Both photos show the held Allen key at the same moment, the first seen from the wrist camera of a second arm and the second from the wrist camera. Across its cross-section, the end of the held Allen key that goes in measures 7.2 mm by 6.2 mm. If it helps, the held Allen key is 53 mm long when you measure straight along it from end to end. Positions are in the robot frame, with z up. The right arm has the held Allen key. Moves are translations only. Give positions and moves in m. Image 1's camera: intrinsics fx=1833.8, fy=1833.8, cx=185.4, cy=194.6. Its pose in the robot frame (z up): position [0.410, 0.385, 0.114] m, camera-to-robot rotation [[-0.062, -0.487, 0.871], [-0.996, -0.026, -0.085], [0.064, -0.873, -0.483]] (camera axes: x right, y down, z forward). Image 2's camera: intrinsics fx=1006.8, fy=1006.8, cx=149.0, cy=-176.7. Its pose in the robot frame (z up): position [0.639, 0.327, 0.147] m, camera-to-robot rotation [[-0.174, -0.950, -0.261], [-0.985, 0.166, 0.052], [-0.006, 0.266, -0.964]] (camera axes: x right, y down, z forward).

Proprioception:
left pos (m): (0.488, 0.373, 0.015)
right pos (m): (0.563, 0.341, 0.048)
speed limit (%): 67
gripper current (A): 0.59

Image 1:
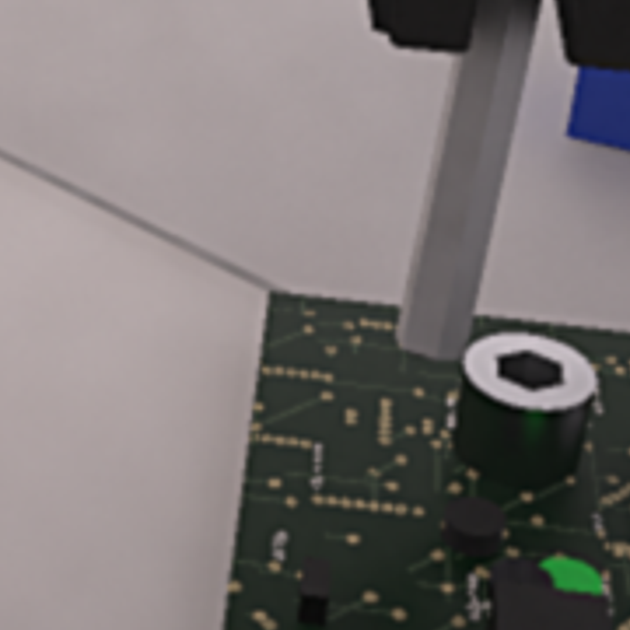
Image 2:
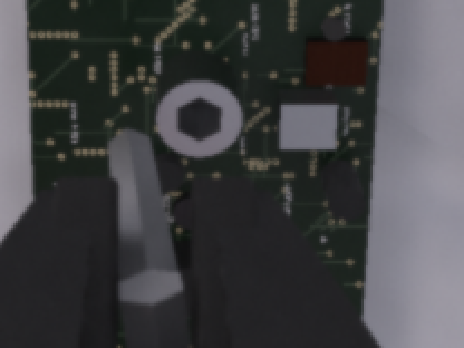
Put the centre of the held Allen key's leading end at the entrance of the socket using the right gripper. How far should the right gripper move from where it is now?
(0.001, -0.011, -0.003)
